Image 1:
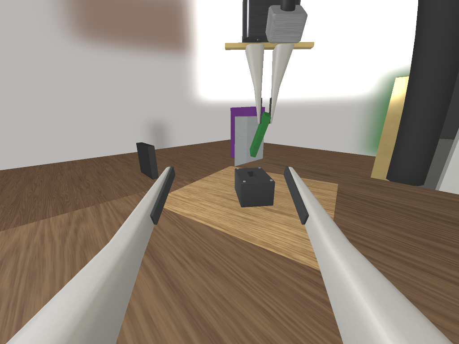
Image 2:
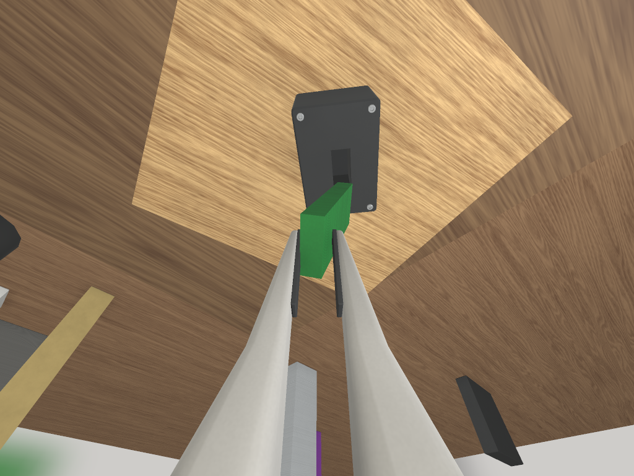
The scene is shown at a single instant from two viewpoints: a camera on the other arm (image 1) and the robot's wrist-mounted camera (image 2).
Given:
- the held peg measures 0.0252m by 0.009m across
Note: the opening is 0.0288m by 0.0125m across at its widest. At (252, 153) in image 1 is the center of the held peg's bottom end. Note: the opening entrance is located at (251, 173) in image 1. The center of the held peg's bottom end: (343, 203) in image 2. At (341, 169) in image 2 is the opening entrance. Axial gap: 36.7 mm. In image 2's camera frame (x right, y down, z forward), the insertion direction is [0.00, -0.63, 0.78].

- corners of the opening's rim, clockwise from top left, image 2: (331, 151), (349, 149), (350, 187), (333, 188)
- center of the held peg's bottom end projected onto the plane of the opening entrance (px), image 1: (251, 172)
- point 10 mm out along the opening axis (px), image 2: (342, 176)
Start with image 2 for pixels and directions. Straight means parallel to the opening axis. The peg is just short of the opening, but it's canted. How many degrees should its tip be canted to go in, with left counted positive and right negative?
+11°
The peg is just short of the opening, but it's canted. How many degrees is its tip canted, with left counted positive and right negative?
-11°
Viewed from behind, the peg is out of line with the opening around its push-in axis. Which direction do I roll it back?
Counterclockwise
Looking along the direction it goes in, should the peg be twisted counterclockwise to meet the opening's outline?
Yes.
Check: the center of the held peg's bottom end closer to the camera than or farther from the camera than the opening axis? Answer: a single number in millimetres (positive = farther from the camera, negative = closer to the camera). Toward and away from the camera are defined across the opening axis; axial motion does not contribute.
4.9
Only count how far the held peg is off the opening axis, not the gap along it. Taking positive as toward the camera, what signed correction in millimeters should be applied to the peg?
+4.9 mm
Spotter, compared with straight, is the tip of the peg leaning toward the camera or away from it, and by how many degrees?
Away from the camera, 20°
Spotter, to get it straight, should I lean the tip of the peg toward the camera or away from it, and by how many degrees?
Toward the camera, 20°
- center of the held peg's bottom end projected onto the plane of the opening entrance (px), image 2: (339, 176)
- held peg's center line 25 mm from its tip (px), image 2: (335, 214)
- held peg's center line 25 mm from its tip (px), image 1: (257, 140)
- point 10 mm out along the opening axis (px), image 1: (251, 168)
